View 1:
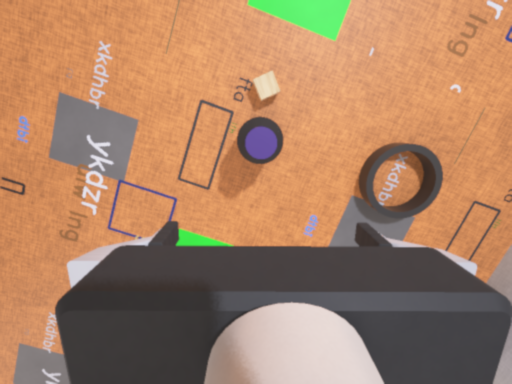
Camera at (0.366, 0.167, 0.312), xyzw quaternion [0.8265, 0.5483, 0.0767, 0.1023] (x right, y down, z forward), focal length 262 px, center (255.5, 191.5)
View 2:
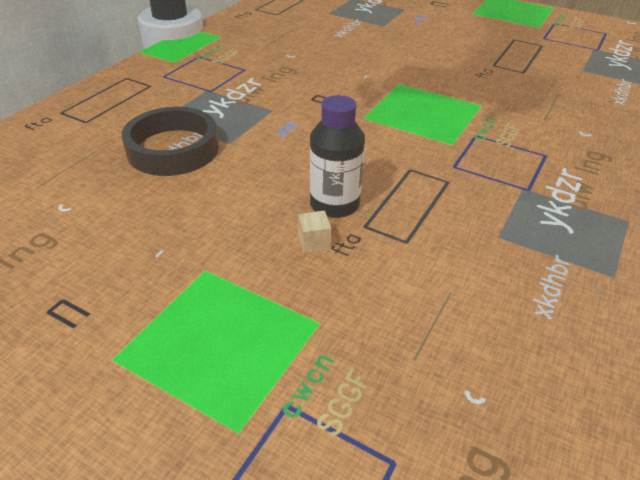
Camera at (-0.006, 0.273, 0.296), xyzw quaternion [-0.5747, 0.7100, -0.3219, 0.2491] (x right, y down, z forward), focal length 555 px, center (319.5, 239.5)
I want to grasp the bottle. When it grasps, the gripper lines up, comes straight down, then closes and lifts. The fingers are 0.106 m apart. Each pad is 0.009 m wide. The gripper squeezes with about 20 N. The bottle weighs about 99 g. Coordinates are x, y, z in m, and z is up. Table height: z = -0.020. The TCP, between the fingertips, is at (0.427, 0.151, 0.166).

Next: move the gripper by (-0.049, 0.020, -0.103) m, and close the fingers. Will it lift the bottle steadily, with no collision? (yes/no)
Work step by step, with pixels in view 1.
Open fingertips: (204, 133) and (318, 135)
Their height above the table: 0.083 m
Way in: clear.
The fingers overlap it by 0.017 m from their tips.
Width at the pads: 0.027 m
Once gripped, the pads press on it about 10° from head-on.
Weight: about 99 g
Center of mass: (259, 139), 0.007 m horizontally from the middle of where it's gripped
The pads can hold that.
Answer: yes

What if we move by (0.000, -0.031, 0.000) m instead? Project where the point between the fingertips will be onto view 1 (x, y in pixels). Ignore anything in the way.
(221, 249)

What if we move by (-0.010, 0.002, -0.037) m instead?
(261, 198)
